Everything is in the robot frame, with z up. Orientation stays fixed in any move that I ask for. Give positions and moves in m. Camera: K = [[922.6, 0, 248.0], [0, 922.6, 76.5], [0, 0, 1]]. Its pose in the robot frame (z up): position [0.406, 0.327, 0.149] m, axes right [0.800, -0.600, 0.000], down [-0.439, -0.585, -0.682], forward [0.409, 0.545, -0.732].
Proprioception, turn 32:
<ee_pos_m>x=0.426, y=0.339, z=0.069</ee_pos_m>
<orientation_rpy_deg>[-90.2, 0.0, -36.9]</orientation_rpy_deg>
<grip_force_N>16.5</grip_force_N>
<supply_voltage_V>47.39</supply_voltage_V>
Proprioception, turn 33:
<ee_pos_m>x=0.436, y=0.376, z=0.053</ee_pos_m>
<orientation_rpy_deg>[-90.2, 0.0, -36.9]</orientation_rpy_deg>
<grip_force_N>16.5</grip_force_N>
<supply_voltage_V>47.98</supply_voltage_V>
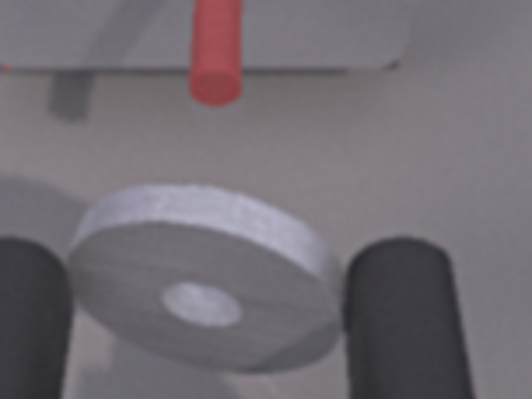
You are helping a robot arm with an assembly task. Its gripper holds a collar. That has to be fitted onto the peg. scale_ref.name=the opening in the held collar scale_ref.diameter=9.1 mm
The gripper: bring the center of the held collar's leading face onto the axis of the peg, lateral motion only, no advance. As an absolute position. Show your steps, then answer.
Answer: Now at x=0.436, y=0.376, z=0.053
Move by x=0.000, y=0.000, z=0.002
x: 0.436 + 0.000 = 0.436
y: 0.376 + 0.000 = 0.376
z: 0.053 + 0.002 = 0.055
Final answer: x=0.436, y=0.376, z=0.055

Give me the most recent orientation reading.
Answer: [-90.2, 0.0, -36.9]
